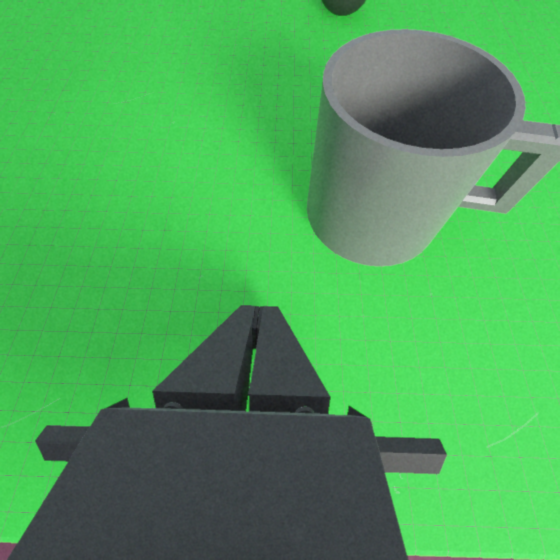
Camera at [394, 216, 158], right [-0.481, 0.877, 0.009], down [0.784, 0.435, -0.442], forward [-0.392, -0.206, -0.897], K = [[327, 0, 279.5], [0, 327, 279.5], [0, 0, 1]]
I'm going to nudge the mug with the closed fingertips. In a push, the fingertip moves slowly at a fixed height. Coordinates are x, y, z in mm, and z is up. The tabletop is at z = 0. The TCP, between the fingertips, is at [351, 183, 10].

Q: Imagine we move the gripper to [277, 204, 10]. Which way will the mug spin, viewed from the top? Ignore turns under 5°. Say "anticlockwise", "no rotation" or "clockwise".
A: no rotation

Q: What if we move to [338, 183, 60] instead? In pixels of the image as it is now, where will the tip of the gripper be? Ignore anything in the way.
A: [271, 237]

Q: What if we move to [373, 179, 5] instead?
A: [229, 355]

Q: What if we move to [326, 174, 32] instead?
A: [267, 244]

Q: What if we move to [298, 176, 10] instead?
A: [298, 228]

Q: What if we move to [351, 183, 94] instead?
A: [243, 198]

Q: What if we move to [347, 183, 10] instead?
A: [264, 307]
